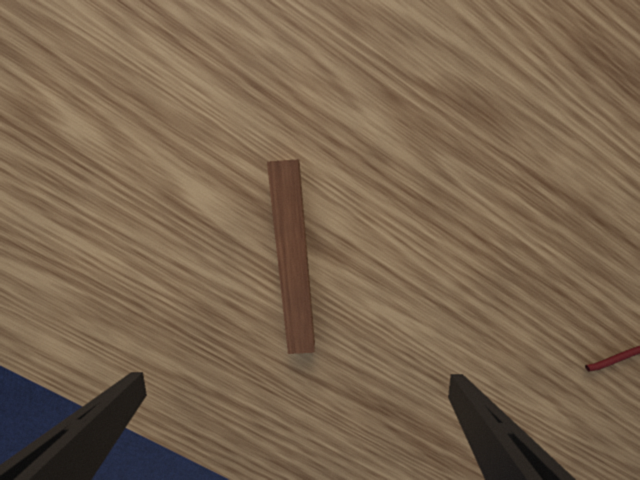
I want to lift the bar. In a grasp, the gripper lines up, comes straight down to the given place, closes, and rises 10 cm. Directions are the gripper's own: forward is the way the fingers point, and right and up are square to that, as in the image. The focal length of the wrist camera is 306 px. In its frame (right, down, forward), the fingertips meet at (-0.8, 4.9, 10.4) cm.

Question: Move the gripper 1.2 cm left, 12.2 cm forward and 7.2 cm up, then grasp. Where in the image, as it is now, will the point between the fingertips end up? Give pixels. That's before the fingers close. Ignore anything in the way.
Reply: (291, 165)

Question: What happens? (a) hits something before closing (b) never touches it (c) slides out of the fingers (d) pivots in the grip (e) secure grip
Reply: e
